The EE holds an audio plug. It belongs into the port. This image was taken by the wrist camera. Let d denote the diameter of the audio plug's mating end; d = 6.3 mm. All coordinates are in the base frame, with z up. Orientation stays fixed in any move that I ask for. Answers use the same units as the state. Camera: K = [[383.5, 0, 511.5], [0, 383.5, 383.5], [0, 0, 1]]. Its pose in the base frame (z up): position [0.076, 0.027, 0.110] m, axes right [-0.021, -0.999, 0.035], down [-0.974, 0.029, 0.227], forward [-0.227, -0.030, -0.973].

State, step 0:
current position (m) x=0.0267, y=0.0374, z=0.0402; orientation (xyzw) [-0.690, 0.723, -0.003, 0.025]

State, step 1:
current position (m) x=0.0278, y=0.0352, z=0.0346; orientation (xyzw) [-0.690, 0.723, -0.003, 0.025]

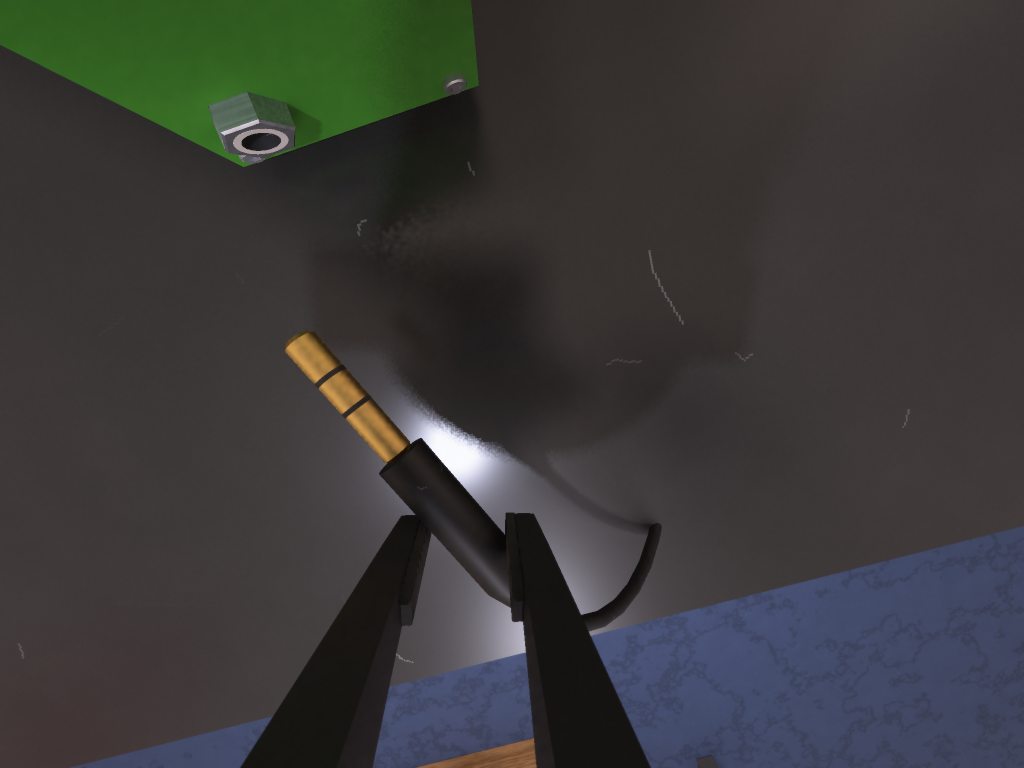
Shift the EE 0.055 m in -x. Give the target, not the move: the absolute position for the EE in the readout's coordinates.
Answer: x=-0.0272, y=0.0352, z=0.0346
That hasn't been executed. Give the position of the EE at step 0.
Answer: x=0.0267, y=0.0374, z=0.0402
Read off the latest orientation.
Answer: [-0.690, 0.723, -0.003, 0.025]
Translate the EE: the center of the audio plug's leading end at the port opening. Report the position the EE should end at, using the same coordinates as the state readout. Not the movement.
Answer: x=0.0649, y=0.0420, z=0.0237
